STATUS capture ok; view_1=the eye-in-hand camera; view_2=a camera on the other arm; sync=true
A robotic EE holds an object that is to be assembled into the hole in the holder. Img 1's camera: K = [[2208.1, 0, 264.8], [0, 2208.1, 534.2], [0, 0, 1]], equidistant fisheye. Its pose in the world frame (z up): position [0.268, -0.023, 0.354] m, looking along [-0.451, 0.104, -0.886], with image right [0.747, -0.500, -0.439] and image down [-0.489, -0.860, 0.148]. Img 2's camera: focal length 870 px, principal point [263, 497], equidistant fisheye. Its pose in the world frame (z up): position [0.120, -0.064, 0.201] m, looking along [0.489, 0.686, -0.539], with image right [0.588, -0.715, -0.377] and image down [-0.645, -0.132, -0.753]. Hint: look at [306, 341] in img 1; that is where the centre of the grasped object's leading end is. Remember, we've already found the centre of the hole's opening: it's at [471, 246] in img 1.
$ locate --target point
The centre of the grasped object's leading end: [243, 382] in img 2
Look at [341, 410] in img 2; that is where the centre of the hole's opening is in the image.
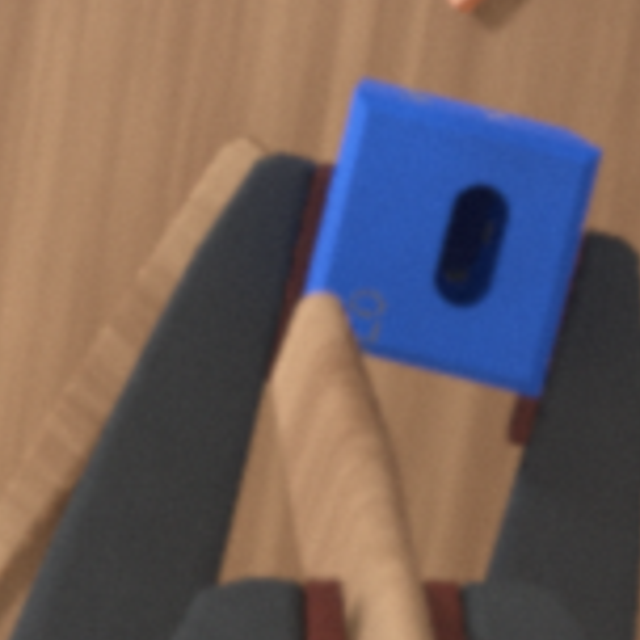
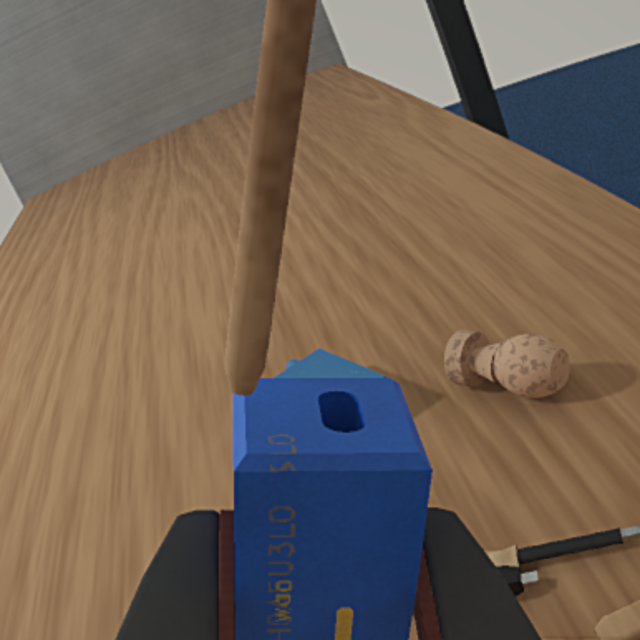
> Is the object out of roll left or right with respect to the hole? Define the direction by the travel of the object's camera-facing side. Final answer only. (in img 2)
Left
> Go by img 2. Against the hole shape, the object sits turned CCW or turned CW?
CW
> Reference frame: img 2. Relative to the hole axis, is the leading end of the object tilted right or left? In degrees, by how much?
Left, 6°
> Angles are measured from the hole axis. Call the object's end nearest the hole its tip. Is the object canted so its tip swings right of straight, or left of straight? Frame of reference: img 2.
Left
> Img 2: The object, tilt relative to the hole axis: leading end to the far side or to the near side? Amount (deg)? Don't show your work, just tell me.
Far side, 2°
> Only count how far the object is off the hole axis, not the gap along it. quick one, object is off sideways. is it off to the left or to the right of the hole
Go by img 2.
to the left
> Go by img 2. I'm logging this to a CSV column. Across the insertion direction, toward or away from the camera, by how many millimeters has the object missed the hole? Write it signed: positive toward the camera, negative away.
13.4
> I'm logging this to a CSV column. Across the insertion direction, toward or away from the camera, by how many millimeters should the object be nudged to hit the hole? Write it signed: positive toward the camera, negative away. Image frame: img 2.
-13.4
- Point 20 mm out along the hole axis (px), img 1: [478, 267]
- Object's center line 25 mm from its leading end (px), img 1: [321, 400]
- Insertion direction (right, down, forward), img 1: [0.06, -0.23, 0.97]
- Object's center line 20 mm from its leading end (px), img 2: [262, 231]
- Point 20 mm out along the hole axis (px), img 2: [348, 279]
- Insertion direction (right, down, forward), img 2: [-0.01, 0.84, 0.54]
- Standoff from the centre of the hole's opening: 10.4 mm
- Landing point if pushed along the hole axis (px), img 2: [243, 453]
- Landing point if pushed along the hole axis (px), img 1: [310, 327]
